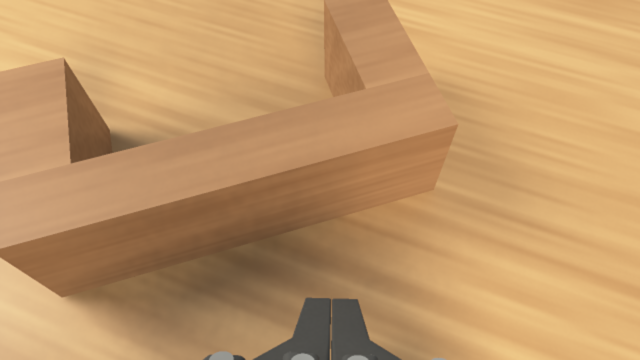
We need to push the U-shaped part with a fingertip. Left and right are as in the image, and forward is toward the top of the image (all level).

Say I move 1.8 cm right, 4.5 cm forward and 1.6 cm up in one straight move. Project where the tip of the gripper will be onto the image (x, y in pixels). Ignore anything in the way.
(397, 144)

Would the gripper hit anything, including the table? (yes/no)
yes
